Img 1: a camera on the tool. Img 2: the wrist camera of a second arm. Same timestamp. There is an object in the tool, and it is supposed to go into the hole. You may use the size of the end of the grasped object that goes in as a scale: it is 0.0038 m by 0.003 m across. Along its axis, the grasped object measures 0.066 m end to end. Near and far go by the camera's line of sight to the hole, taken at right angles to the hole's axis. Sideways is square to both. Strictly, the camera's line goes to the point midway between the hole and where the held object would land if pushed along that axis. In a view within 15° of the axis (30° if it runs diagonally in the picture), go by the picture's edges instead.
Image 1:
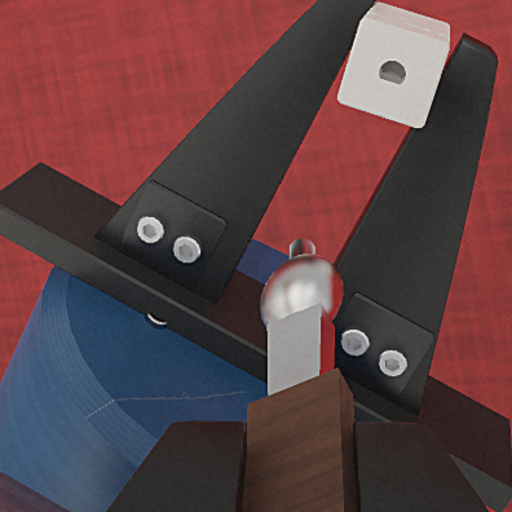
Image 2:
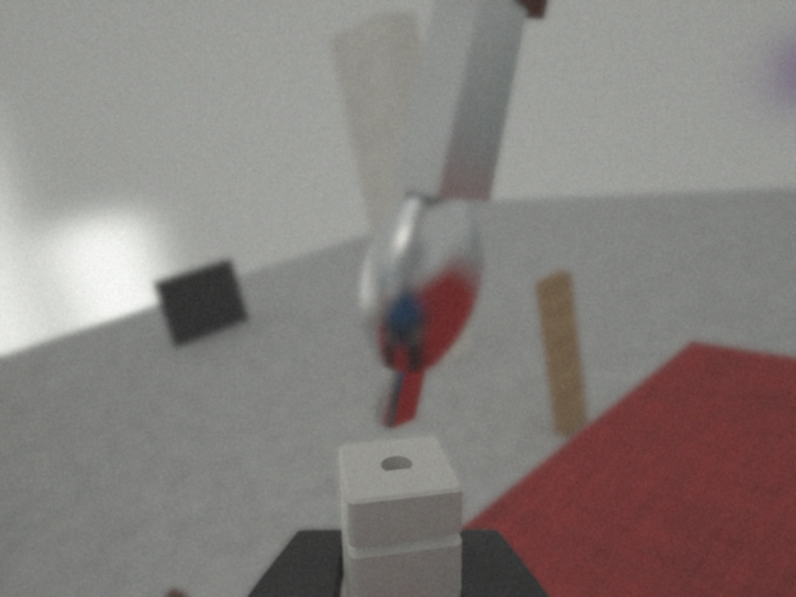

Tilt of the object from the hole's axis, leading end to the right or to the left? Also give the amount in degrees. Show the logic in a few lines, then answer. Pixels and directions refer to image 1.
Leading end at [302, 249]
30 mm back along its center line: [300, 384]
If it were straight, that would be at [255, 352]
The difference has a component of 53.5 px to the right
At about 9.0 px/mm, that's 53.5 / 9.0 = 5.9 mm
Its back end leans asin(5.9 / 30) = 11° that way, so its leading end points to the left
Final answer: left, 11°

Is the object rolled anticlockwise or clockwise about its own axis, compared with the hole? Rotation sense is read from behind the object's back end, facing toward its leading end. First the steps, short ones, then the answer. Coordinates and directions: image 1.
Across its leading end, its midline runs from [290, 254] to [313, 244]
Matched to the hole, that would run from [289, 246] to [314, 252]
So it's rolled about 41° anticlockwise
Final answer: anticlockwise

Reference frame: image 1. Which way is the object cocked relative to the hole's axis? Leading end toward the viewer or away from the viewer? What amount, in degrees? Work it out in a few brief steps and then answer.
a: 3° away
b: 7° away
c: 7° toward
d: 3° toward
Leading end at [302, 249]
30 mm back along its center line: [300, 384]
If it were straight, that would be at [255, 352]
The difference has a component of 13.0 px away from the viewer
At about 8.08 px/mm, that's 13.0 / 8.08 = 1.6 mm
Its back end leans asin(1.6 / 30) = 3° that way, so its leading end points toward the viewer
Final answer: d

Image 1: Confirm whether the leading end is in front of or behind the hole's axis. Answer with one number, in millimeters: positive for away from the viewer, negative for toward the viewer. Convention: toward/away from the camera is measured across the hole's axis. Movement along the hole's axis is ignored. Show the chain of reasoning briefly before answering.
Image 1: leading end at [302, 249], hole at [392, 73]
Image 2: leading end at [394, 419], hole at [396, 464]
Let g be the gap along the axis, d the offset away from image 1's camera, and s the offset to the right in image 1
s ≈ -2.2 mm
In image 1 it looks 28.5 mm out along the axis: 0.2 g + 0.98 d + 0.04 s = 28.5
In image 2 it looks 3.6 mm out along the axis: 0.86 g - 0.5 d + 0.04 s = 3.6
Solving: g = 19.0 mm, d = 25.3 mm
Final answer: 25.3

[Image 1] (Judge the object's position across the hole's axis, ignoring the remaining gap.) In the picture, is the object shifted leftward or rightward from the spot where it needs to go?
It's shifted leftward.

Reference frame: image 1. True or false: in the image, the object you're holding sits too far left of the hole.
True
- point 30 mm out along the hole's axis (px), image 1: [375, 118]
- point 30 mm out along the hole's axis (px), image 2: [393, 244]
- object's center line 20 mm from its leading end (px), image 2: [445, 180]
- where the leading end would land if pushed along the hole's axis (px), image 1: [321, 205]
